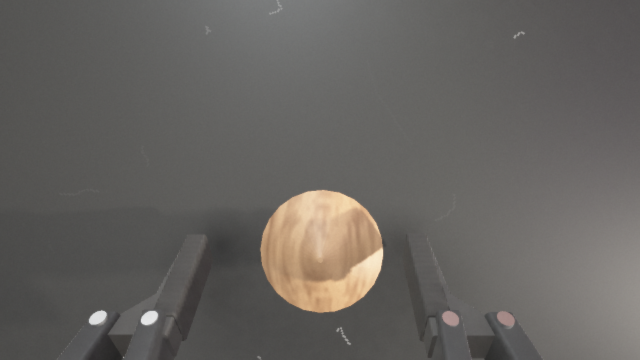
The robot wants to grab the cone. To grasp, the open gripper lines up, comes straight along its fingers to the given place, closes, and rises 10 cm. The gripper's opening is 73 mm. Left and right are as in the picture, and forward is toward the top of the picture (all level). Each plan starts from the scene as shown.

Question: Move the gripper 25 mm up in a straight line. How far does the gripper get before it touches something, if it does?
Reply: All the way

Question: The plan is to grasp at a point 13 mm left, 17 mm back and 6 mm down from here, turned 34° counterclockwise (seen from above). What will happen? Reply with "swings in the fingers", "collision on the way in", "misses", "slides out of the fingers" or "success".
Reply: collision on the way in

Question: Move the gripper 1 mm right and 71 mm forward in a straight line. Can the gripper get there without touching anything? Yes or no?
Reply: Yes
